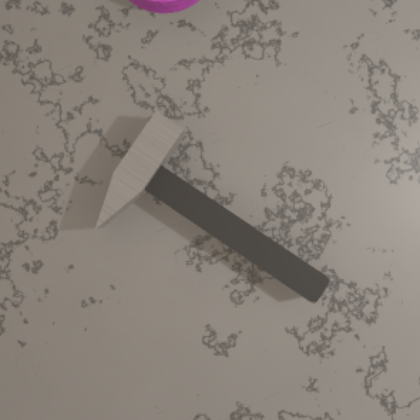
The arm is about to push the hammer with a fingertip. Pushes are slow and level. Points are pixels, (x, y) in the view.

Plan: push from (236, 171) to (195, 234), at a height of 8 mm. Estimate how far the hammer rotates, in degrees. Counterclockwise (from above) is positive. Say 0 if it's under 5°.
-36

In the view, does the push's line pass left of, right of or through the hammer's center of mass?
Right of it
